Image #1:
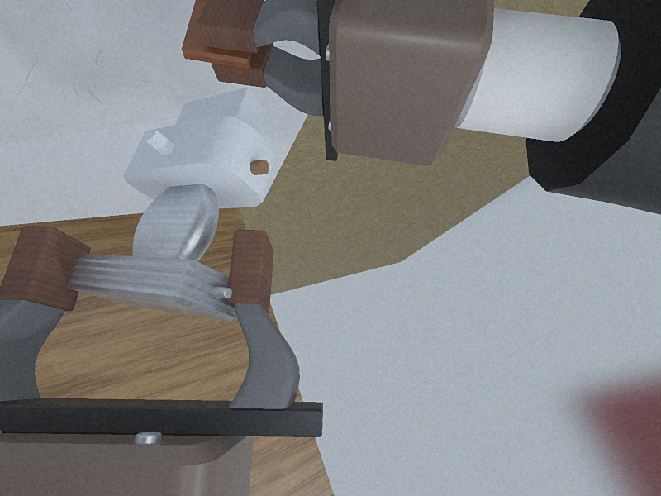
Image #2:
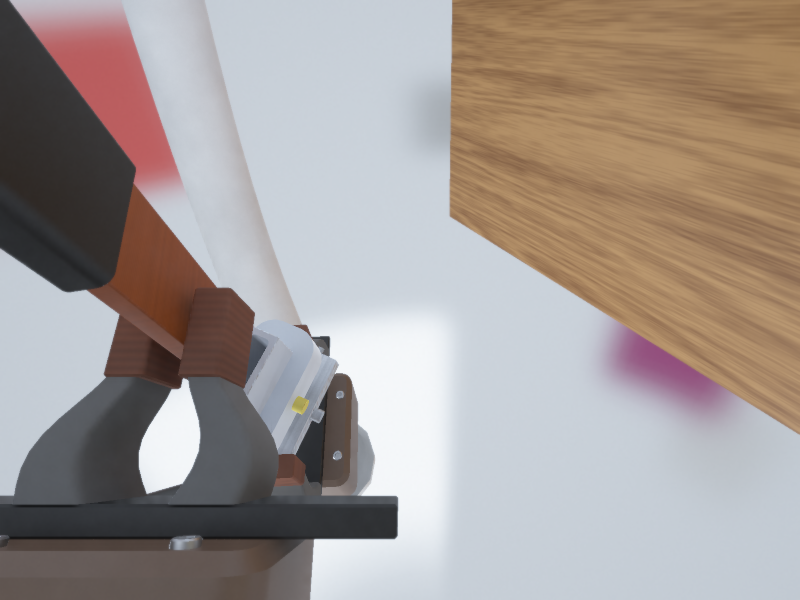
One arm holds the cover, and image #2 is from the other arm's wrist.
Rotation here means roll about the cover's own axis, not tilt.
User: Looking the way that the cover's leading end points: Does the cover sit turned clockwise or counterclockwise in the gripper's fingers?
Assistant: counterclockwise
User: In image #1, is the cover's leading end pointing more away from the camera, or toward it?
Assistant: away
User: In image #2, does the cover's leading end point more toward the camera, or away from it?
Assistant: toward
